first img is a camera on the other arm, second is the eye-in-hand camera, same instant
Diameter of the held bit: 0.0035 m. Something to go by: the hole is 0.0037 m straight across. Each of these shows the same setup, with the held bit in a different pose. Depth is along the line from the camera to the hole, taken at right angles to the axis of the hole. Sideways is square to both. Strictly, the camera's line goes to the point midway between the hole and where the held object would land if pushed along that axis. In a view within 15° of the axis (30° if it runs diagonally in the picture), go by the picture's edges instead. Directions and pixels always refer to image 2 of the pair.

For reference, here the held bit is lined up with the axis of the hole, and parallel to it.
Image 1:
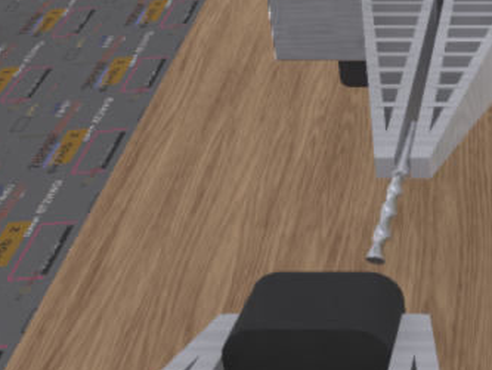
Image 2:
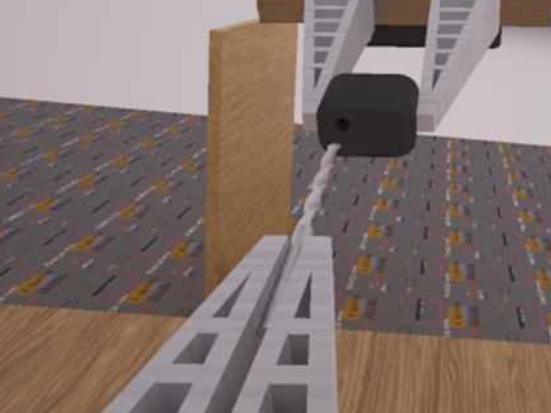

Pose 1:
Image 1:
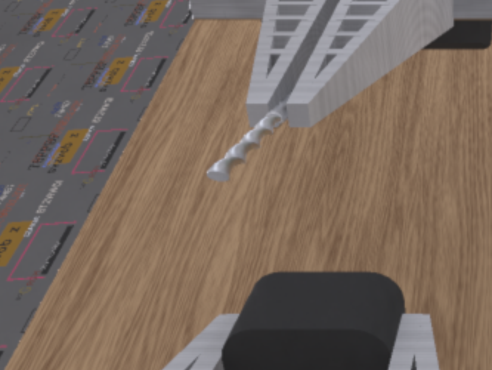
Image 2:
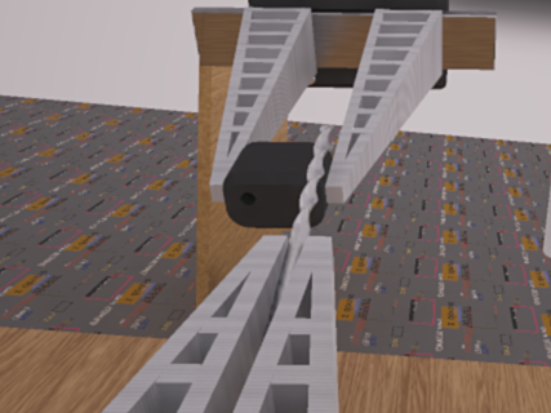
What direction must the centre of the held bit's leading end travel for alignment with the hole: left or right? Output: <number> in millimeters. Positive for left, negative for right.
10

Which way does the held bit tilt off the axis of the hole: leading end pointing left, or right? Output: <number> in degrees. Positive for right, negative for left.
-5

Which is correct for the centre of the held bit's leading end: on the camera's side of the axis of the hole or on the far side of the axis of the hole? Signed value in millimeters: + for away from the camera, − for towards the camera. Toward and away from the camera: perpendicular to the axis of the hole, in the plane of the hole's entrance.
-29

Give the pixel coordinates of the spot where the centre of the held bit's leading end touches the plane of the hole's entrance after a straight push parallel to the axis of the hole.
(329, 123)

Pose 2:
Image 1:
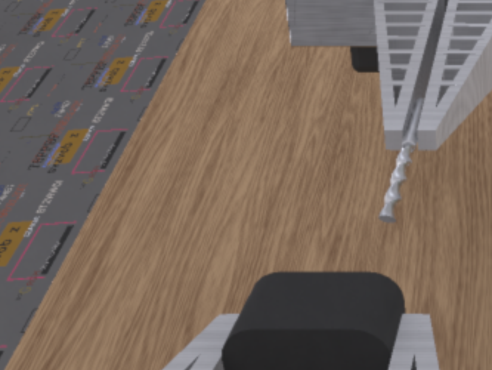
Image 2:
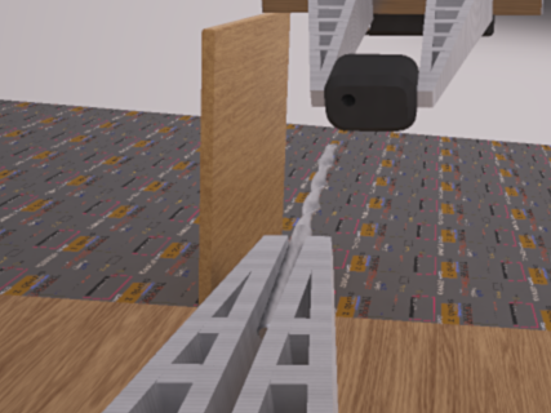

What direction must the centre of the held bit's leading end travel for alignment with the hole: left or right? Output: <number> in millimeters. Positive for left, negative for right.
0

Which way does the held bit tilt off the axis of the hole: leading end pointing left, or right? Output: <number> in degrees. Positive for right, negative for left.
0

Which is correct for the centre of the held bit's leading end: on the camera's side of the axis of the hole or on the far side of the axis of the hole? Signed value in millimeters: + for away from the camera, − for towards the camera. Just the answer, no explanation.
0

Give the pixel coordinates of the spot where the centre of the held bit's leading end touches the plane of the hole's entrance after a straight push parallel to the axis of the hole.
(348, 100)

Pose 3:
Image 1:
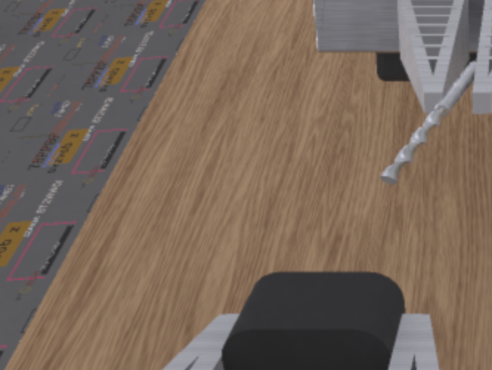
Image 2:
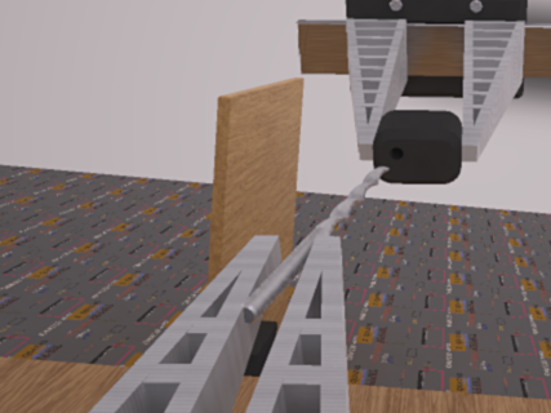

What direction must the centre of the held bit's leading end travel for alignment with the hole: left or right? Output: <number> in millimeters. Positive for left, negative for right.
-3

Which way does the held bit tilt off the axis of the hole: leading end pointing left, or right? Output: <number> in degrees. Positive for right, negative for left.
14

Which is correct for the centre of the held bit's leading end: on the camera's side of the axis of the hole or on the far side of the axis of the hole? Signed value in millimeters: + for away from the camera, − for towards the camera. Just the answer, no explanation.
-8

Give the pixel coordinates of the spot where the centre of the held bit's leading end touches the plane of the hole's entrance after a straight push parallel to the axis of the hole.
(393, 126)

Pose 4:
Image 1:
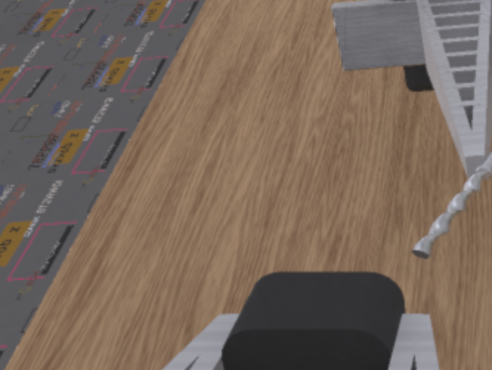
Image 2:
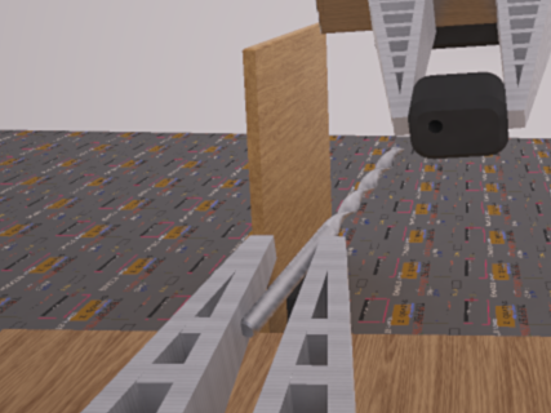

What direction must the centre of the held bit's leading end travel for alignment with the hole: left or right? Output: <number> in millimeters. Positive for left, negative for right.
-8

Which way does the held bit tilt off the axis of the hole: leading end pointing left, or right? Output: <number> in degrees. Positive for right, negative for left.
17

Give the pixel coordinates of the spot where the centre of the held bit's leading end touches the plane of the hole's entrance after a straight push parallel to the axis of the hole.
(402, 125)
